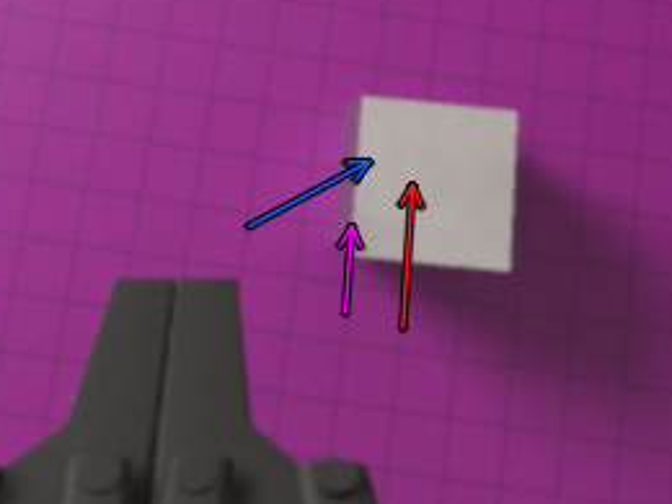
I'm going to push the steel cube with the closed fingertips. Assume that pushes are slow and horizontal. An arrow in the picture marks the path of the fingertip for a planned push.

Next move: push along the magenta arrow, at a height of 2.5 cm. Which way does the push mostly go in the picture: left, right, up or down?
up

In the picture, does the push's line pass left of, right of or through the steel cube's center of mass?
Left of it

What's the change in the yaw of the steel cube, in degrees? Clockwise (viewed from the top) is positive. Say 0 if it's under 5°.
17
